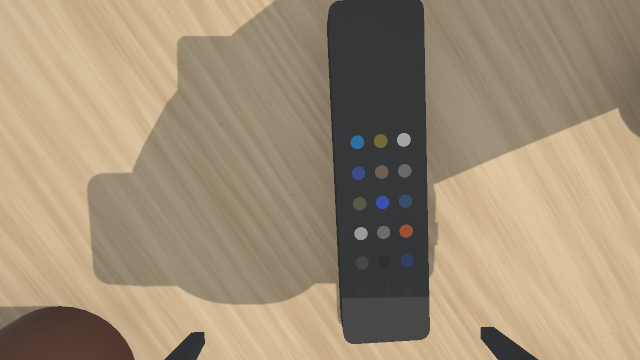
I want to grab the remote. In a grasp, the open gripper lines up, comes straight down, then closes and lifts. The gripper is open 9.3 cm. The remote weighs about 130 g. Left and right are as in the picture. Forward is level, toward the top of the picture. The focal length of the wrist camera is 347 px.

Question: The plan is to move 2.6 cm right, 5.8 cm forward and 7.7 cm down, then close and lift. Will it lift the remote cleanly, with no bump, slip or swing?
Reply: Yes

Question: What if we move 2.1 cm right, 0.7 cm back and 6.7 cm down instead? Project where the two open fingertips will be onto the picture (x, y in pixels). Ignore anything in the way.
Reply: (284, 279) and (458, 277)

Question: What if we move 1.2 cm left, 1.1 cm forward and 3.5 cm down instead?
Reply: (201, 267) and (417, 264)

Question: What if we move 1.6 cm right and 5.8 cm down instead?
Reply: (272, 272) and (456, 269)
